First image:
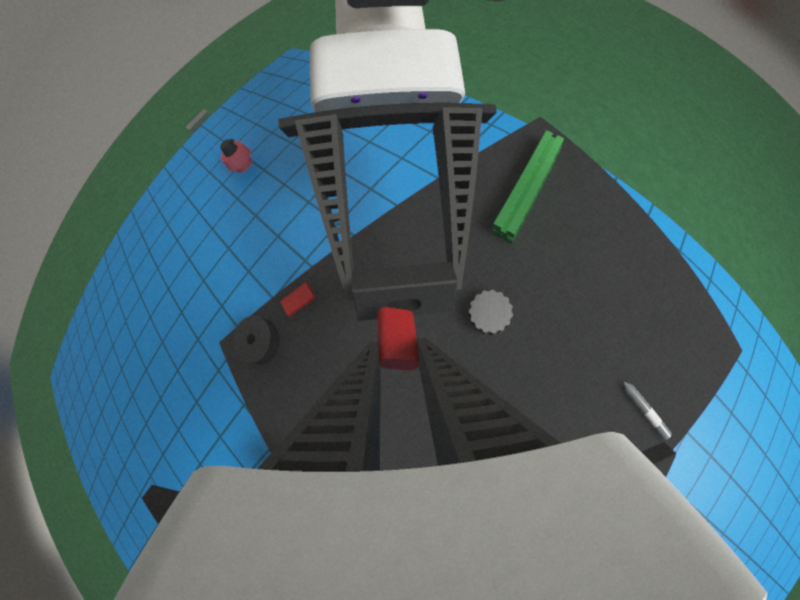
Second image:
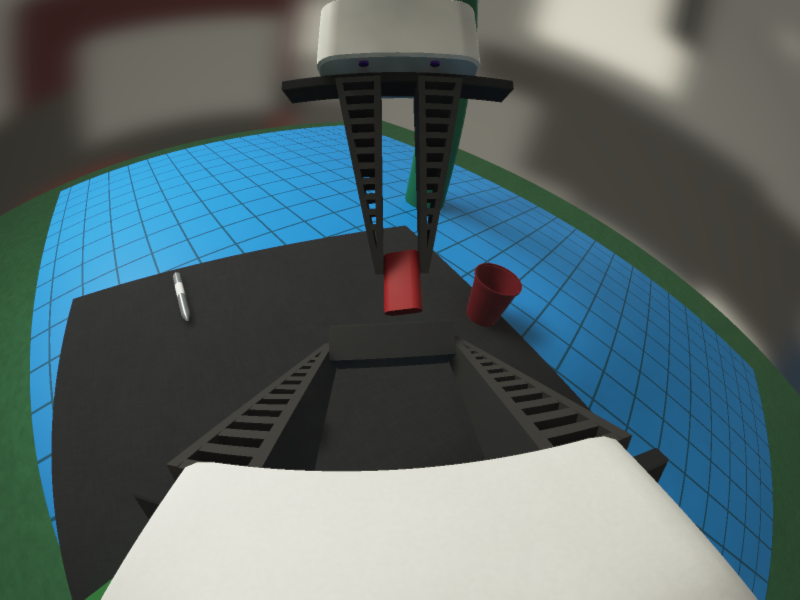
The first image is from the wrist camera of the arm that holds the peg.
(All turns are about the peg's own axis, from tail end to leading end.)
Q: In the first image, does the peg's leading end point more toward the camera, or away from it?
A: Away
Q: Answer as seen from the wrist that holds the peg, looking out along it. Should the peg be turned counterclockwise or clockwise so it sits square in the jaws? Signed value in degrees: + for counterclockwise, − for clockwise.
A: +17.7
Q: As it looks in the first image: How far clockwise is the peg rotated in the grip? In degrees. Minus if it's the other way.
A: +17.7
